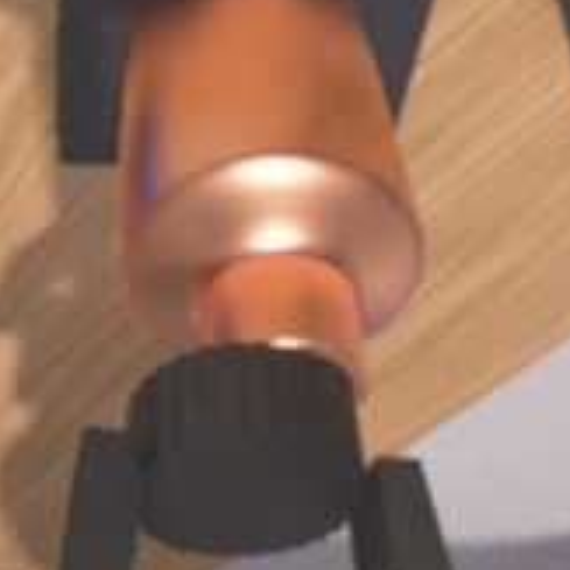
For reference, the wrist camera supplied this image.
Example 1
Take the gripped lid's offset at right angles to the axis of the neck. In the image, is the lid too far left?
Yes
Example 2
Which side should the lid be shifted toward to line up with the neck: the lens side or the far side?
the far side
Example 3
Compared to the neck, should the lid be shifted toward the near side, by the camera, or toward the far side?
Toward the far side, 11 mm.
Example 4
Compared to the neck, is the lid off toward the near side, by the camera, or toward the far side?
Toward the near side, 11 mm.
